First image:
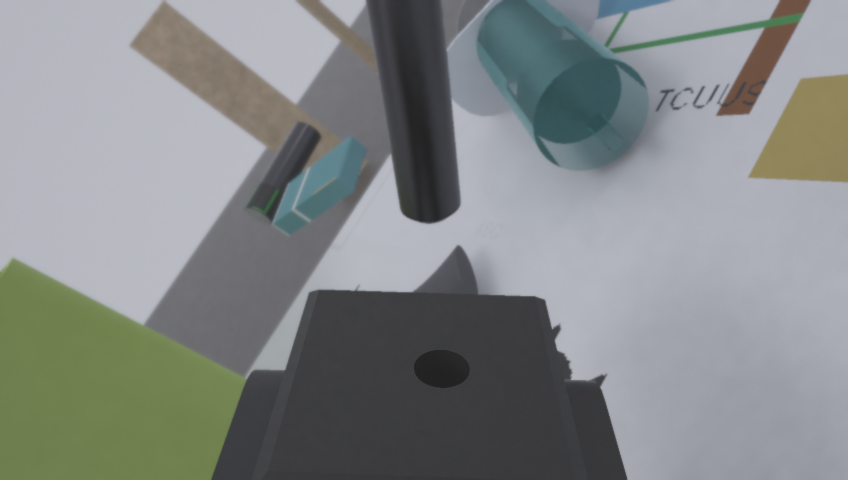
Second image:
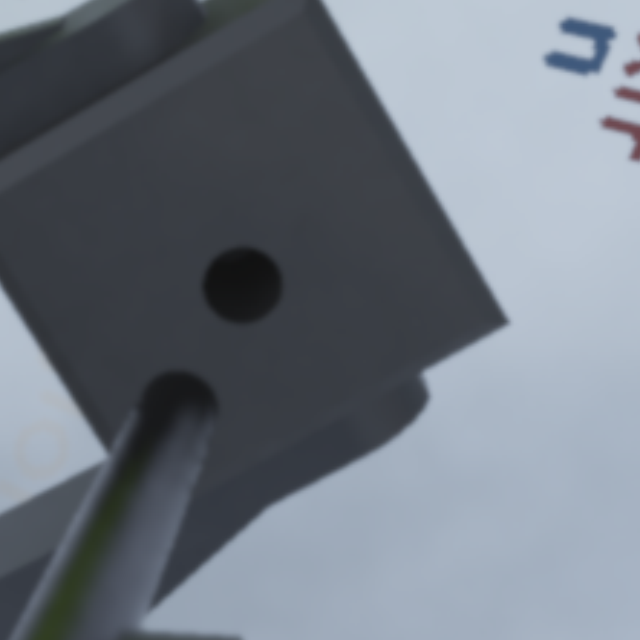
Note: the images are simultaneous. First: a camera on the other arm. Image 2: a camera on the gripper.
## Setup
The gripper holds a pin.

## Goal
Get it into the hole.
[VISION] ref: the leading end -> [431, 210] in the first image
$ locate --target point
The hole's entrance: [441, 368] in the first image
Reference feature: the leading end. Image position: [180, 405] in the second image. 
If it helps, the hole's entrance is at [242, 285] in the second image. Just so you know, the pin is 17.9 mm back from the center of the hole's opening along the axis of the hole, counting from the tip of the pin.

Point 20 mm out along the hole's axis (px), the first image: [452, 154]
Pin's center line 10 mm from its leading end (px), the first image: [412, 68]
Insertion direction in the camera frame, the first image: [-0.02, 0.86, 0.51]
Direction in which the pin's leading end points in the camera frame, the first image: [0.11, 0.78, 0.62]
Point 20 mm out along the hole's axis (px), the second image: [278, 396]
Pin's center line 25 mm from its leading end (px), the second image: [95, 595]
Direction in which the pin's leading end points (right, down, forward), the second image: [0.23, -0.20, 0.95]
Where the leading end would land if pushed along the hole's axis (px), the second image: [164, 305]
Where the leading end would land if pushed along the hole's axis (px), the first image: [424, 406]
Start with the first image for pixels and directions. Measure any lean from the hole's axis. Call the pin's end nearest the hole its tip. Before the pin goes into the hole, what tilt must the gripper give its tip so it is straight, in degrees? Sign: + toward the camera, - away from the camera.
+8°
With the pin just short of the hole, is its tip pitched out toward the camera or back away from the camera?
Back away from the camera
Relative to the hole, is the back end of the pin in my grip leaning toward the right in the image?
No
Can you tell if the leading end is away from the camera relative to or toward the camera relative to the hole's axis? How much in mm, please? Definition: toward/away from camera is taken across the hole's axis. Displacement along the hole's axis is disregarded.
Toward, 4.7 mm
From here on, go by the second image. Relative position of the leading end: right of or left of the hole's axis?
Left
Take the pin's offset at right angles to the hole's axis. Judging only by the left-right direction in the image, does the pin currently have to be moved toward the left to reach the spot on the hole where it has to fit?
No
